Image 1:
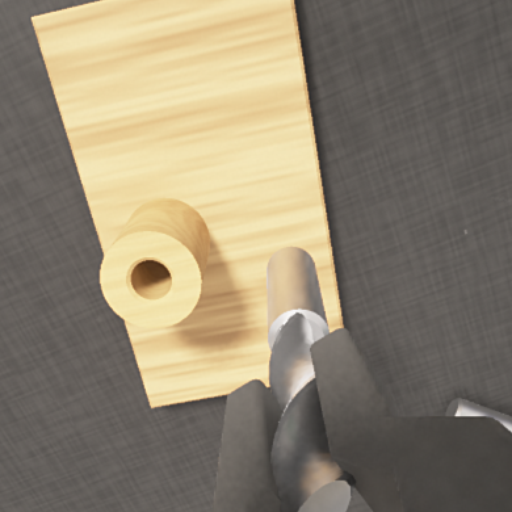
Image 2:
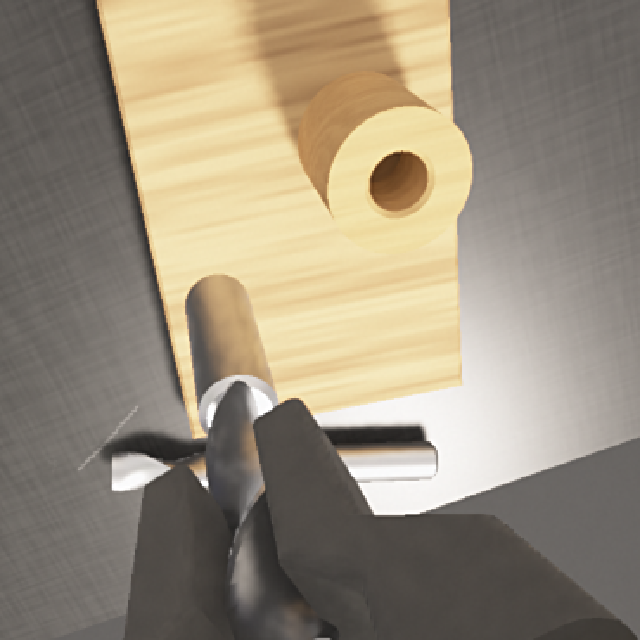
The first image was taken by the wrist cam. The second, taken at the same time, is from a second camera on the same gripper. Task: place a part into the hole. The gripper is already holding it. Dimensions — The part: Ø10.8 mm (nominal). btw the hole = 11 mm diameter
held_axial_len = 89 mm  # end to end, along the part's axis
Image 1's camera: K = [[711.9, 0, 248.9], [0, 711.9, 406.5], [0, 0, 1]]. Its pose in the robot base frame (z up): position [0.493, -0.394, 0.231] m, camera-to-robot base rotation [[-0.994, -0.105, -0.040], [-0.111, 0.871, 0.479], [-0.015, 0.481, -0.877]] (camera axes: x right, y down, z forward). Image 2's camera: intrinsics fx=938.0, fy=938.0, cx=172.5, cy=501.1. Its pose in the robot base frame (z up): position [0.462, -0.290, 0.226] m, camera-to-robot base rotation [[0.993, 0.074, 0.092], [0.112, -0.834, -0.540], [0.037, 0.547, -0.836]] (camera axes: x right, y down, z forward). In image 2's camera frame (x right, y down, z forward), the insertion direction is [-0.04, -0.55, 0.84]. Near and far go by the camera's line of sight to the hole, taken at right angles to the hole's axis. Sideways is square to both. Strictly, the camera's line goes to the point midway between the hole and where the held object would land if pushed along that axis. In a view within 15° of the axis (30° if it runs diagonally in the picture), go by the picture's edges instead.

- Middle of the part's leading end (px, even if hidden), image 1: x=290, y=269
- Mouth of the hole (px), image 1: x=150, y=281
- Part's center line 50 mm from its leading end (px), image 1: x=302, y=366
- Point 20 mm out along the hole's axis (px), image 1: x=139, y=308
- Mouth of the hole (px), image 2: x=399, y=183
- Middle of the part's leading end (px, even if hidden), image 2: x=216, y=303
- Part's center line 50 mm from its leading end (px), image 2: x=248, y=455
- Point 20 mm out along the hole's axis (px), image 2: x=428, y=214
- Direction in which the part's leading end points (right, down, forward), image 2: [-0.04, -0.55, 0.84]
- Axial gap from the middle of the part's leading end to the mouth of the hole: 27.1 mm
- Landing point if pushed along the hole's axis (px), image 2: x=205, y=250
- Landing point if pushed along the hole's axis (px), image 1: x=287, y=235

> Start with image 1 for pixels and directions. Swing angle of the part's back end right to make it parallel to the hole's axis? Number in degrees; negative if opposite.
0

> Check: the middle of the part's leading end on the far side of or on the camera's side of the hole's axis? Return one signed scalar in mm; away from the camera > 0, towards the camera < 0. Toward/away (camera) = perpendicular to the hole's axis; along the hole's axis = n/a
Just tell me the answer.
-18.9

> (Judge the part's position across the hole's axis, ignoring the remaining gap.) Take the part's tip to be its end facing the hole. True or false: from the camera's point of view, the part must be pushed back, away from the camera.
True
